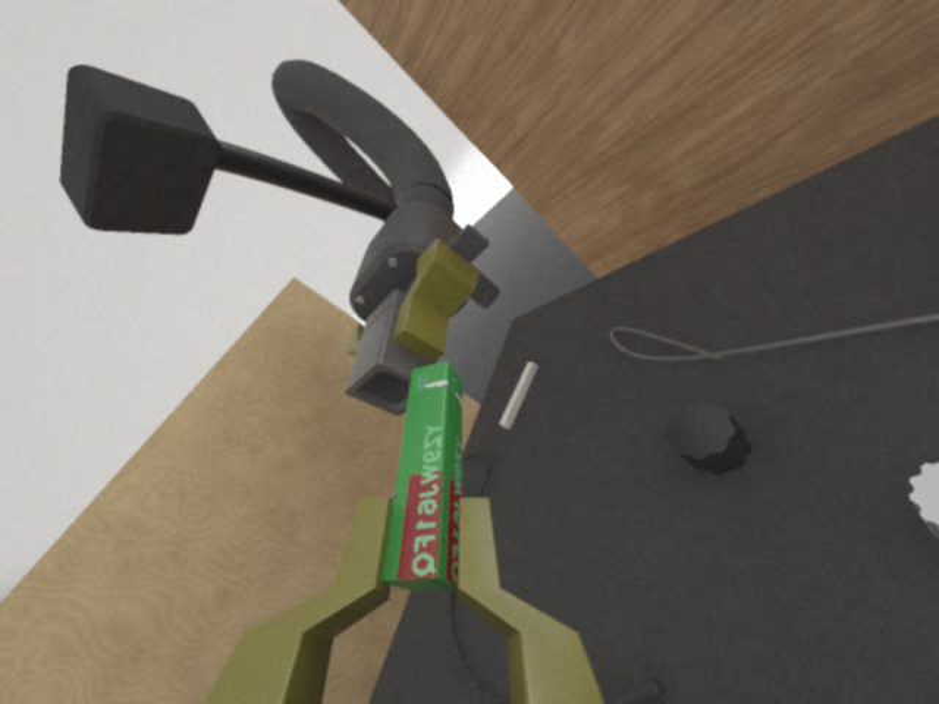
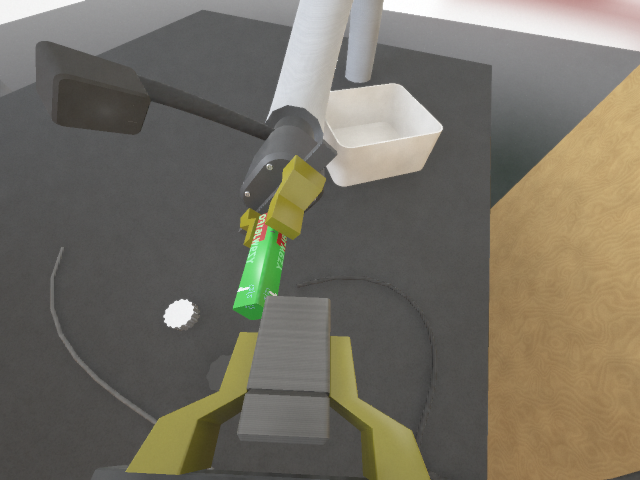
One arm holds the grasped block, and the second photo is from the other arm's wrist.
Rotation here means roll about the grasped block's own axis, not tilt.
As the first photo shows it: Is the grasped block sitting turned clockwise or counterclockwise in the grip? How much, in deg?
counterclockwise, 22 degrees
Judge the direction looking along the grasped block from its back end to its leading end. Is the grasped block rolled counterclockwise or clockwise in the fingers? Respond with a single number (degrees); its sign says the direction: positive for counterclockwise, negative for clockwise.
22
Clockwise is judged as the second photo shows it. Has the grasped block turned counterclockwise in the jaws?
no
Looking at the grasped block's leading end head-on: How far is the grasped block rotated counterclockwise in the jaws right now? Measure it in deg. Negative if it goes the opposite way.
-22
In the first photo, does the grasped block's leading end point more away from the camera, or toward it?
away
